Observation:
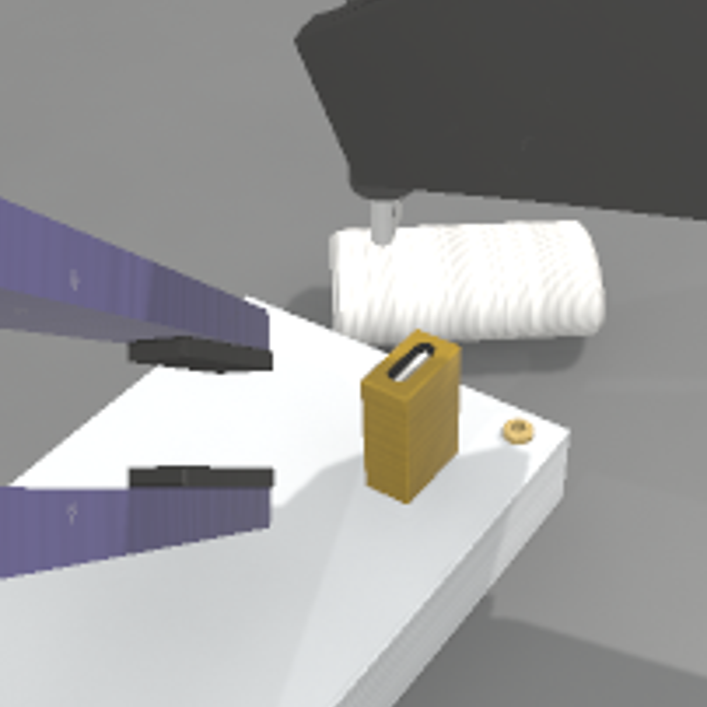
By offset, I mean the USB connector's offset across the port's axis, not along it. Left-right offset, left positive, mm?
2.7 mm
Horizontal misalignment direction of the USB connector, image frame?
left
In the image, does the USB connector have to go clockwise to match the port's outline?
Yes.
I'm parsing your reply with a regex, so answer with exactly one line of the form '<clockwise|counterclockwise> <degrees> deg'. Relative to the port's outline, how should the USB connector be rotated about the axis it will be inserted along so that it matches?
clockwise 24.1 deg
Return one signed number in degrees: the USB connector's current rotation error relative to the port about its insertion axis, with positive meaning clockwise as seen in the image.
-24.1
